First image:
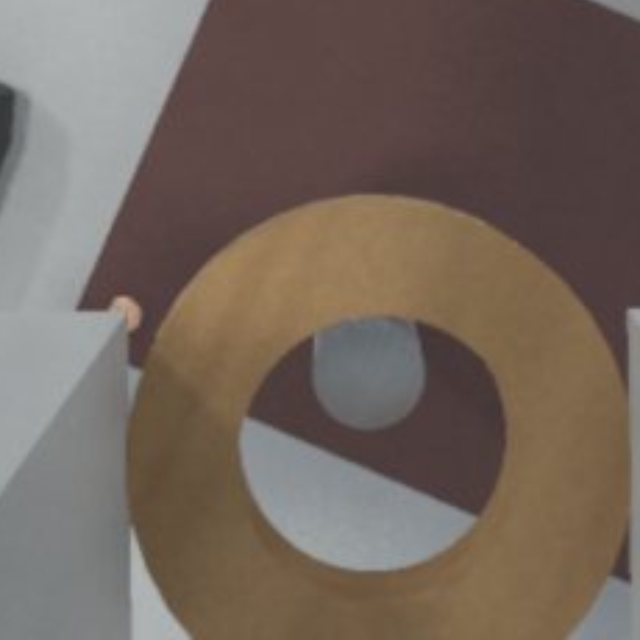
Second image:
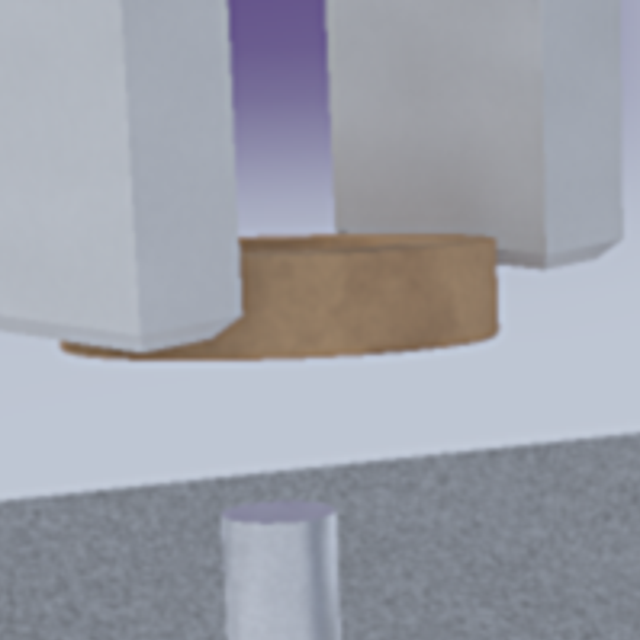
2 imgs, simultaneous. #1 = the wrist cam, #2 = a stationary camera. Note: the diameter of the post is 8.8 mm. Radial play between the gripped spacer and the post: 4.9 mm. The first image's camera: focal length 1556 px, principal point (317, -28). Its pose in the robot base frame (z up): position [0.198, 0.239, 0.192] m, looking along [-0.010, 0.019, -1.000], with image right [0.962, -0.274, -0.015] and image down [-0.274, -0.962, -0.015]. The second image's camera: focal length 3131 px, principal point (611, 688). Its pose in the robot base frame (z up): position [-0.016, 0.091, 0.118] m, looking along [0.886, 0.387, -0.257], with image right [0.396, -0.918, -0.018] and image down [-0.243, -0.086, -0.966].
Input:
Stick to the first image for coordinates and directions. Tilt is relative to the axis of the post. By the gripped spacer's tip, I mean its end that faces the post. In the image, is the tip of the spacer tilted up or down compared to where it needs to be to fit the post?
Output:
down
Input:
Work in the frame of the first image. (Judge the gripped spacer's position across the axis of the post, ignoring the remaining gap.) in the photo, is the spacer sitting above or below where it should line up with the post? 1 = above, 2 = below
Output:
2
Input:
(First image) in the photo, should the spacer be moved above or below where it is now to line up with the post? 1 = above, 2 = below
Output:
1
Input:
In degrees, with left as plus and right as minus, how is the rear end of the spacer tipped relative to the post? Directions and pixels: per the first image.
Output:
-3°
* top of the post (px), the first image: (368, 373)
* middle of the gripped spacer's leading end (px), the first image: (373, 434)
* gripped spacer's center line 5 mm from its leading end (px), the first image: (378, 451)
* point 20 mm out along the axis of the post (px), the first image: (374, 447)
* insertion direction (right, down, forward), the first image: [0.01, 0.02, 1.00]
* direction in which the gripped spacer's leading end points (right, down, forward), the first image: [-0.03, 0.07, 1.00]
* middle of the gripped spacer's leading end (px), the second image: (281, 342)
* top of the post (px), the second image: (278, 512)
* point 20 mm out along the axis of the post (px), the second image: (266, 255)
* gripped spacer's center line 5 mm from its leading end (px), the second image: (277, 276)
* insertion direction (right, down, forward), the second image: [0.02, 0.97, 0.26]
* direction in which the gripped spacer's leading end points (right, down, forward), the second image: [0.03, 0.98, 0.19]
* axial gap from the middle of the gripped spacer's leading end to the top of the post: 13.4 mm
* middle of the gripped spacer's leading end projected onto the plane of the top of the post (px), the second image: (288, 513)
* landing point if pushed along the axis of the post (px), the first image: (369, 386)
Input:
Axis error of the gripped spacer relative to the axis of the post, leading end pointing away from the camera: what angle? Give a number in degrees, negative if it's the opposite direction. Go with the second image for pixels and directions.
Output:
-4
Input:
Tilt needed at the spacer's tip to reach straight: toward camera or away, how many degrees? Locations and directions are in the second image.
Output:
Away, 4°
